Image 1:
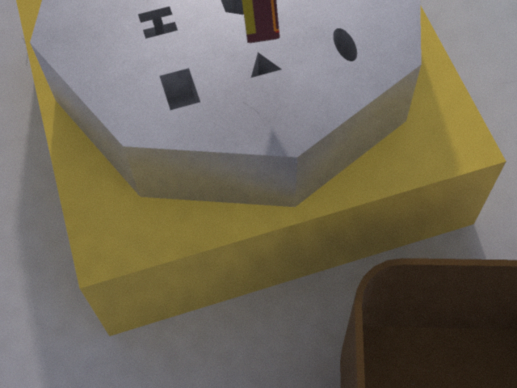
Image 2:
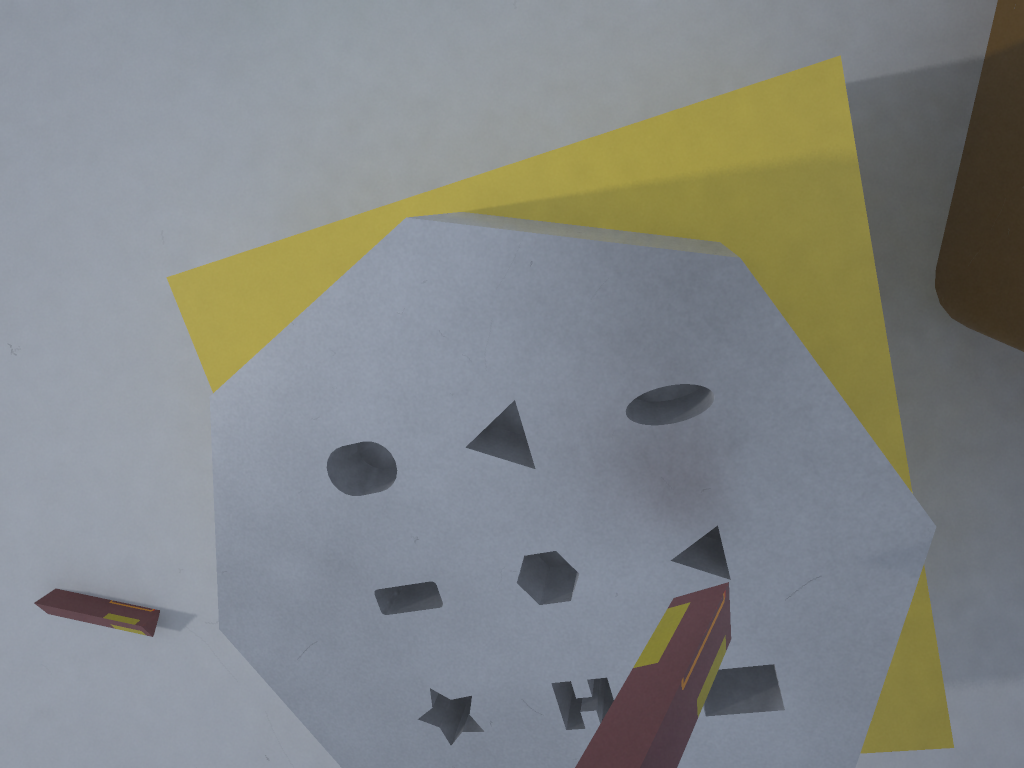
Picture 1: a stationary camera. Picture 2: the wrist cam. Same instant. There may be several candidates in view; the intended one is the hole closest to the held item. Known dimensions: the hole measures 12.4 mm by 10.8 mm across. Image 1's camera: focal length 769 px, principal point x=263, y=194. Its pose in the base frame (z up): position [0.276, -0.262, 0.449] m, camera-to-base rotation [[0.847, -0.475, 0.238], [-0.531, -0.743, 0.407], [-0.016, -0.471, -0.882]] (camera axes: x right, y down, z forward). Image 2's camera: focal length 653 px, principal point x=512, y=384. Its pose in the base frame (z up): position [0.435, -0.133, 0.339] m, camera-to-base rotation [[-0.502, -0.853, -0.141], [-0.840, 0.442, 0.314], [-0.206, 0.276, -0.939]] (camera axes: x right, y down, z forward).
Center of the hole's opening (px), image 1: x=263, y=66
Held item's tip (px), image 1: x=262, y=37
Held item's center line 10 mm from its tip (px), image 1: x=260, y=12
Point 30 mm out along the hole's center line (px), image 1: x=262, y=12
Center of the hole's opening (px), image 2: x=706, y=555
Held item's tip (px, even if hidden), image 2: x=712, y=603
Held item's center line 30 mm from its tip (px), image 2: x=651, y=726
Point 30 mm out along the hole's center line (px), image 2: x=720, y=654
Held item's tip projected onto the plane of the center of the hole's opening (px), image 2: x=705, y=555
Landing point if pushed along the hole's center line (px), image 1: x=263, y=66

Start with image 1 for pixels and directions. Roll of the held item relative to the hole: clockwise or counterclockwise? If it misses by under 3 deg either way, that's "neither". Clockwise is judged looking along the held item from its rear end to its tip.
Clockwise

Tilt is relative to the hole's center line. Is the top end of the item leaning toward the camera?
No

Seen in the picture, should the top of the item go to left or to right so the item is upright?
right

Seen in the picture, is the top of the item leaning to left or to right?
left

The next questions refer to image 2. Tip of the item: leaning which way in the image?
Right

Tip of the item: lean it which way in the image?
Left
